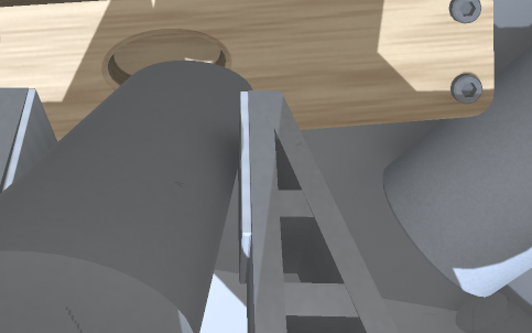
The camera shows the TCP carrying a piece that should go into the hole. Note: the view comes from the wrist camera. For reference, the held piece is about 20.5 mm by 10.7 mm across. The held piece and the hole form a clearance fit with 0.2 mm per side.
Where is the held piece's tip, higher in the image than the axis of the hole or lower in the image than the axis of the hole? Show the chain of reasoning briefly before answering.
Tip at (187, 94), hole at (167, 65)
Gap along the axis ≈ 13.3 mm
Pushed straight in, it lands at (185, 75)
Its miss has a component of 10.0 px toward the bottom of the picture
Scale that way ≈ 5.59 px/mm
Offset = 10.0 / 5.59 = 1.8 mm
Final answer: Lower
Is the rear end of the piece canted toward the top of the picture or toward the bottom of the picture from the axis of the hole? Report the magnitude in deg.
Down, 1°
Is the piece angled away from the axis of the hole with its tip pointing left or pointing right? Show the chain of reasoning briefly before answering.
Tip at (187, 94)
50 mm back along its center line: (72, 274)
If it were straight, that would be at (205, 265)
The difference has a component of 134.2 px left
At about 13.71 px/mm, that's 134.2 / 13.71 = 9.8 mm
Its rear end leans asin(9.8 / 50) = 11° that way, so its tip points right
Final answer: Right
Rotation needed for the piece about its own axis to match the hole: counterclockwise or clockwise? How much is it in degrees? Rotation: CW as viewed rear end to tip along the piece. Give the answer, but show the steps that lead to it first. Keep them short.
Across its tip, its midline runs from (124, 91) to (252, 96)
Matched to the hole, that would run from (125, 95) to (252, 92)
So it's rolled about 4° clockwise
Final answer: Counterclockwise, 4°
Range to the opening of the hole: 10.7 cm
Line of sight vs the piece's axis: 18°
